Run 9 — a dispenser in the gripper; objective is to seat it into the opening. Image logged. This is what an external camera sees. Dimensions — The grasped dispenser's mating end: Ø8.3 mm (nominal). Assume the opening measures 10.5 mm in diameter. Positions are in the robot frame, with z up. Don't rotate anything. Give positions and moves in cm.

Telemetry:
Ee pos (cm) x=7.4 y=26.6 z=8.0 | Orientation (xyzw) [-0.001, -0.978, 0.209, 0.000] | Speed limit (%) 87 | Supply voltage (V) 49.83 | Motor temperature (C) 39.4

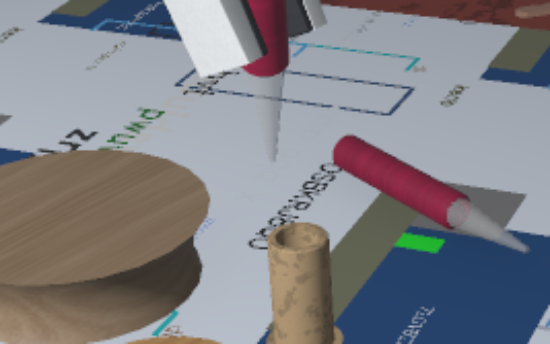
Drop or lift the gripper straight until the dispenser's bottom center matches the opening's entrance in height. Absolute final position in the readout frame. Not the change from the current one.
x=7.4 y=26.6 z=6.2
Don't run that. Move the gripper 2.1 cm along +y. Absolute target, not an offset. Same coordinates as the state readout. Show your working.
Now at x=7.4 y=26.6 z=8.0
Move by x=0.0 y=2.1 z=0.0
x: 7.4 + 0.0 = 7.4
y: 26.6 + 2.1 = 28.7
z: 8.0 + 0.0 = 8.0
Answer: x=7.4 y=28.7 z=8.0
